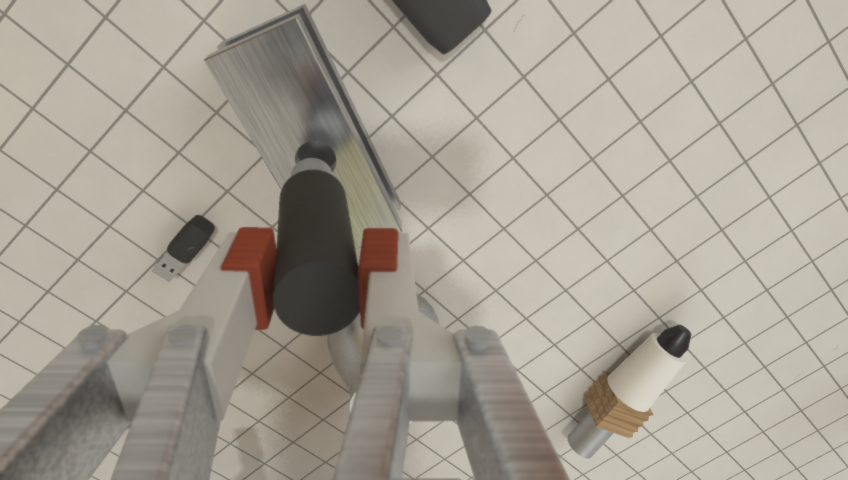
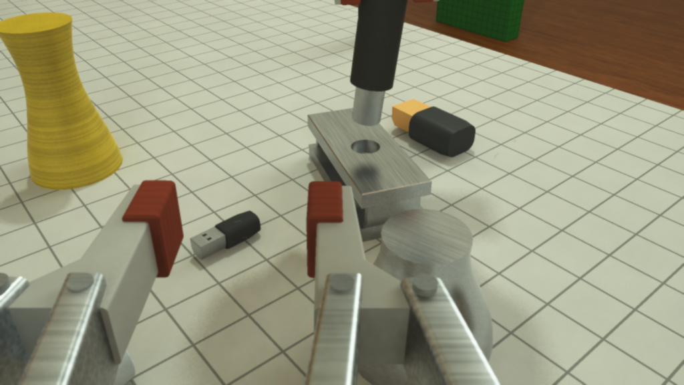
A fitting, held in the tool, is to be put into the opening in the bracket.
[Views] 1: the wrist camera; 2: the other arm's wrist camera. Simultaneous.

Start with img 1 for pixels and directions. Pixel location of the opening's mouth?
(315, 160)
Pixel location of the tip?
(311, 177)
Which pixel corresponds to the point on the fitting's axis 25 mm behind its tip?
(313, 211)
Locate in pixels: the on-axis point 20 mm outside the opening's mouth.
(309, 186)
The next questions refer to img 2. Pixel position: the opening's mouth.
(365, 146)
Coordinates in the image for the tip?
(366, 119)
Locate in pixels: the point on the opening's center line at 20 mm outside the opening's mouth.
(366, 106)
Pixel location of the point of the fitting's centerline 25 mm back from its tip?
(374, 66)
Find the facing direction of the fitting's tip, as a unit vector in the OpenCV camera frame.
[-0.11, 0.85, 0.52]
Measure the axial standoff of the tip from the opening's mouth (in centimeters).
1.4
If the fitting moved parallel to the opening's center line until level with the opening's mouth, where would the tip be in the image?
(365, 146)
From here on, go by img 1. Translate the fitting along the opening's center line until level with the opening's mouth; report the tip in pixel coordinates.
(315, 159)
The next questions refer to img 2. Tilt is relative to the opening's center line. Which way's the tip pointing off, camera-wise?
Toward the camera.
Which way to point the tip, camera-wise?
Away from the camera.
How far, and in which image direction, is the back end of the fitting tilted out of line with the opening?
7° to the right
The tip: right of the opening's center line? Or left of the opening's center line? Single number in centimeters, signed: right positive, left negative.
0.0
